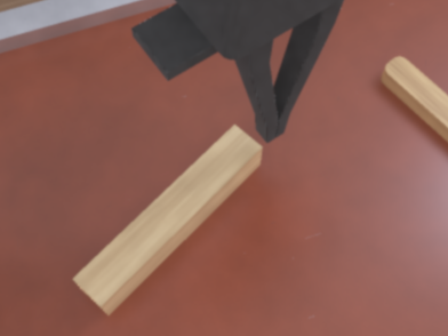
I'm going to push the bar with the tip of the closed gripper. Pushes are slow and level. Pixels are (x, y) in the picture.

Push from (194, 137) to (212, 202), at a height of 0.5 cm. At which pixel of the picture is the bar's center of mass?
(173, 217)

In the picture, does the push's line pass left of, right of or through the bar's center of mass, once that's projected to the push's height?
Right of it

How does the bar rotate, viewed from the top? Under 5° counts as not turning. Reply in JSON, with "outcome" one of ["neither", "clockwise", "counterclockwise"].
{"outcome": "clockwise"}
